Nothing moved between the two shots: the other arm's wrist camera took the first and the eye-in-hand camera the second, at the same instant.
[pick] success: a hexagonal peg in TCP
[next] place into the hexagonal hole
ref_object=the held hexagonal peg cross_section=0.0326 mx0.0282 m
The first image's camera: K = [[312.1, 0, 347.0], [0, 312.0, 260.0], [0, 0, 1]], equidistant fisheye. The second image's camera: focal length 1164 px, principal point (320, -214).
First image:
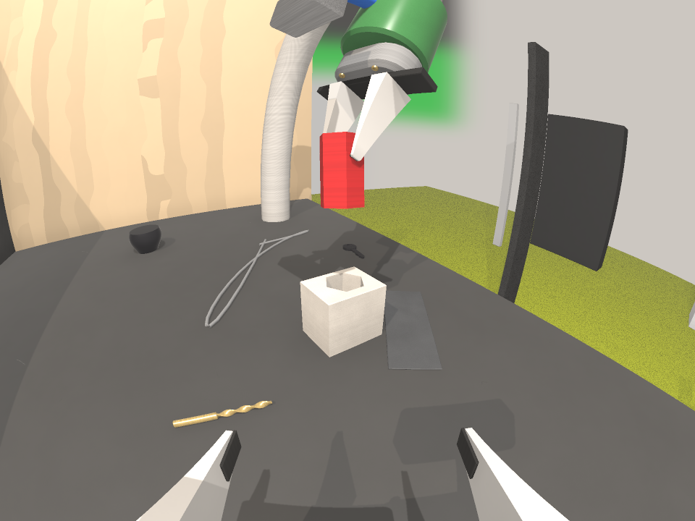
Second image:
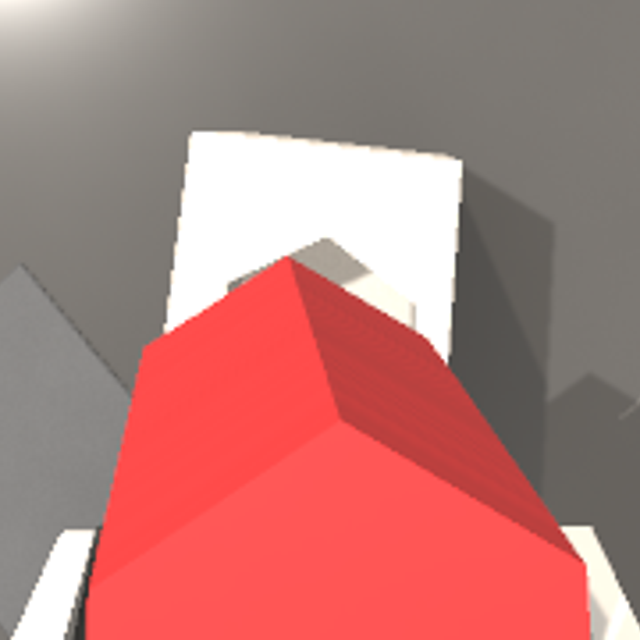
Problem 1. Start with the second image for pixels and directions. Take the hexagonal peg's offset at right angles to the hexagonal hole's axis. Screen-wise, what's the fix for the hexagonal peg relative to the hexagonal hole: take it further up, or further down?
Take it further down on the screen.
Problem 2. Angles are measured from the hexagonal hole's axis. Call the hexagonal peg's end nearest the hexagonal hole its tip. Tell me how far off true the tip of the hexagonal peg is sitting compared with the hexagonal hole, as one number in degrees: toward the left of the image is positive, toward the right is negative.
8°
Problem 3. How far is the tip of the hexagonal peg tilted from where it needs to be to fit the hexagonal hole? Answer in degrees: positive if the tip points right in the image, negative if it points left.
-8°
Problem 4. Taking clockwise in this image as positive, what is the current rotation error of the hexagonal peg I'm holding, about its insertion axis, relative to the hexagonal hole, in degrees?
-7°
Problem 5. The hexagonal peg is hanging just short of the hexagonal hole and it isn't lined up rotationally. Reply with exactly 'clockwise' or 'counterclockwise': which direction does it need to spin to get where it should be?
clockwise
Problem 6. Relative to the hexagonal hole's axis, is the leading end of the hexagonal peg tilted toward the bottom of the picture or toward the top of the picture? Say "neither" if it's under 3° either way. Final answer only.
Up
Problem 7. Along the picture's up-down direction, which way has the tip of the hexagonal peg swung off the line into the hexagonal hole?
Upward
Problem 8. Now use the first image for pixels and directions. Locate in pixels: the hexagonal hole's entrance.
(344, 281)
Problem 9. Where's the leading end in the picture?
(342, 206)
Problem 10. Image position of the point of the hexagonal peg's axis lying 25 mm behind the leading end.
(341, 171)
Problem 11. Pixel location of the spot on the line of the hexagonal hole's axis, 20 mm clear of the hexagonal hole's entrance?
(344, 258)
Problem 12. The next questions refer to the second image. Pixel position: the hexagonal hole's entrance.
(315, 354)
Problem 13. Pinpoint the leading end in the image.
(288, 432)
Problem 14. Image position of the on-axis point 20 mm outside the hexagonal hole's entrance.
(307, 383)
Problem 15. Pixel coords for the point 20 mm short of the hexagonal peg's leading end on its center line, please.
(303, 515)
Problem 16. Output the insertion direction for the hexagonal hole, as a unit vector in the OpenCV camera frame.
[0.05, 0.28, 0.96]
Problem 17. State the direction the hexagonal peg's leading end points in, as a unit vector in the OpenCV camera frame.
[-0.09, 0.21, 0.97]
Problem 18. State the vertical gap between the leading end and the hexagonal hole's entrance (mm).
60.1
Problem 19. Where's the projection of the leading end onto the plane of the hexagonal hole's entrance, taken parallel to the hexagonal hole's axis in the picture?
(318, 329)
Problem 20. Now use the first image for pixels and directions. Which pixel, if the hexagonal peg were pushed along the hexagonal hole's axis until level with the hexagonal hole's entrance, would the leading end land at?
(340, 282)
